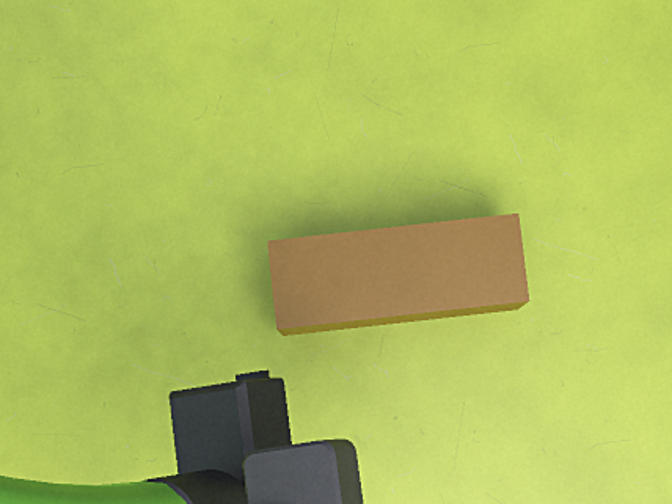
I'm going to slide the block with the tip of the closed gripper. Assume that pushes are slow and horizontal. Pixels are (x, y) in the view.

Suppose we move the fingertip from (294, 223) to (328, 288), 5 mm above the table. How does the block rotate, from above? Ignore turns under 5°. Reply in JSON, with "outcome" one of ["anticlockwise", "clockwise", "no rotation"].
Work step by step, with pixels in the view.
In the view, it goes mostly down.
The center of mass is at (397, 276). Projected to the push's height, it's at (396, 281).
The push's line passes left of the center of mass.
Pushing down, left of the center of mass, turns it counterclockwise.
Answer: {"outcome": "anticlockwise"}
